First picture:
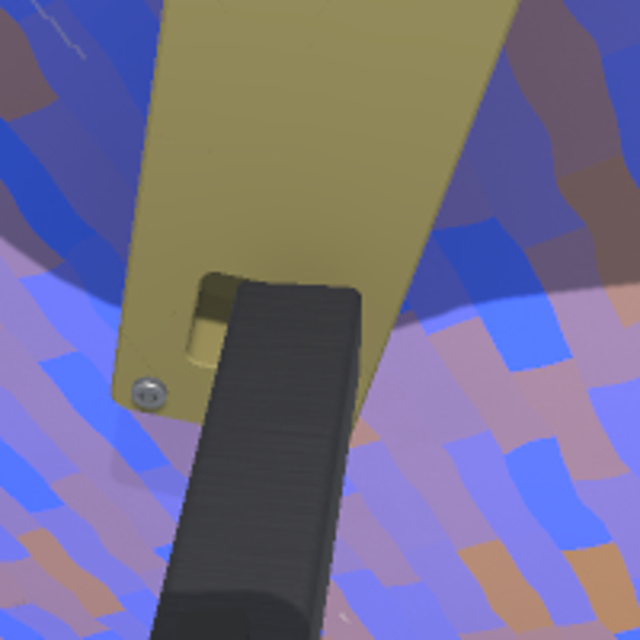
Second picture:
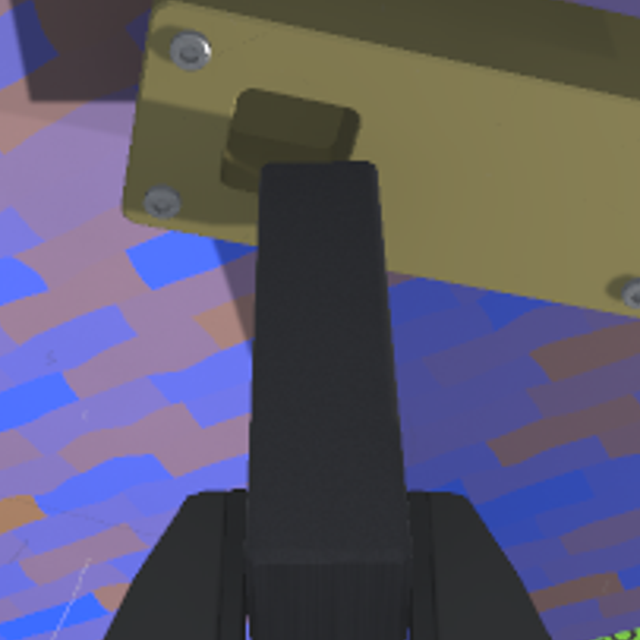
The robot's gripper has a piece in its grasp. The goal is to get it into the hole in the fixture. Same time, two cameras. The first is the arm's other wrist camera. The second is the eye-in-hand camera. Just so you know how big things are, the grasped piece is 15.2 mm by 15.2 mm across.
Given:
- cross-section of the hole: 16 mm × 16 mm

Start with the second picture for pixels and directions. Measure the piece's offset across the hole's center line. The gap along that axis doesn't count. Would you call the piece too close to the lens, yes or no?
No
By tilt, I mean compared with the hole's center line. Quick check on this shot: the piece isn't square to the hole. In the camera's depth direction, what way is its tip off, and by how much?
Away from the camera, 2°
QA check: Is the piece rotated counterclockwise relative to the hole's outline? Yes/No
Yes
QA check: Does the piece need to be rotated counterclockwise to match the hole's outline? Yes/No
No
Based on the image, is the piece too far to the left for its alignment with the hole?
No
